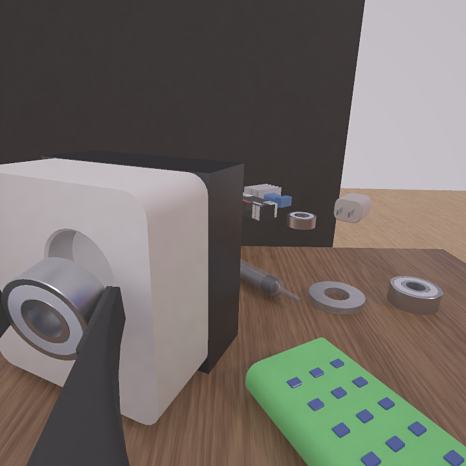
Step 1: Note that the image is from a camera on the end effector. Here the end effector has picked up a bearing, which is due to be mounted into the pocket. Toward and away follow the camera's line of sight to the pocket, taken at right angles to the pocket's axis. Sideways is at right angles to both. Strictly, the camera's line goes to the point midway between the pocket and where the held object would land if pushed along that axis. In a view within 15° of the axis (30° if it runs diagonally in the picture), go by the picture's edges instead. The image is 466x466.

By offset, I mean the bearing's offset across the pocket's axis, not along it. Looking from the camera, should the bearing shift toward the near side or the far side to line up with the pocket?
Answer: Far side
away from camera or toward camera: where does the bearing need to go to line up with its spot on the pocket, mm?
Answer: away from camera, 2 mm
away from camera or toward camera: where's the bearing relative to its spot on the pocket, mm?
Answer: toward camera, 2 mm
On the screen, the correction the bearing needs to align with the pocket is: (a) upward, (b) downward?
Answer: (a) upward
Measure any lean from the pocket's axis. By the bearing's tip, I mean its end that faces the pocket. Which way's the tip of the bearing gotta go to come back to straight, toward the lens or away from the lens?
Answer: Toward
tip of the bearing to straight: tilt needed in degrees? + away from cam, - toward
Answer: -3°
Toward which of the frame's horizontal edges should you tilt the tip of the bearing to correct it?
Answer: Toward the bottom edge
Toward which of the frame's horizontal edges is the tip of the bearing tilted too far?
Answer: Toward the top edge
